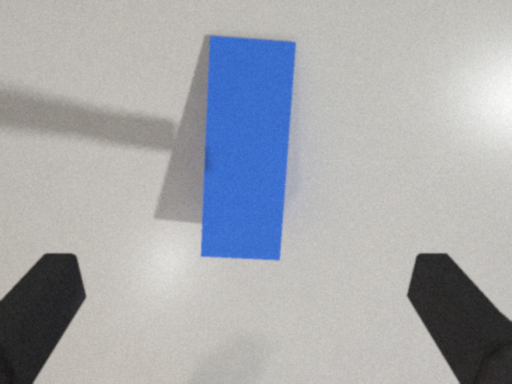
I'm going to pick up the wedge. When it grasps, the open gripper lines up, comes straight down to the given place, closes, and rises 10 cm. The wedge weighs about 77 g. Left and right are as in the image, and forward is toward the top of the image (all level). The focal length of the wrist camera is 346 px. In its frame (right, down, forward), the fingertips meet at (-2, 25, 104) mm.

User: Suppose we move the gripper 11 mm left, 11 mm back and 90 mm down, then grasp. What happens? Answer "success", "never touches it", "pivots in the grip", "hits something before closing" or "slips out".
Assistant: success

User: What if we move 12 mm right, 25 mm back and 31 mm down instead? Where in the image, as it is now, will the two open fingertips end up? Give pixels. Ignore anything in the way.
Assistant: (157, 277) and (395, 277)

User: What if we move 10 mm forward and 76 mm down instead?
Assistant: (147, 160) and (348, 161)
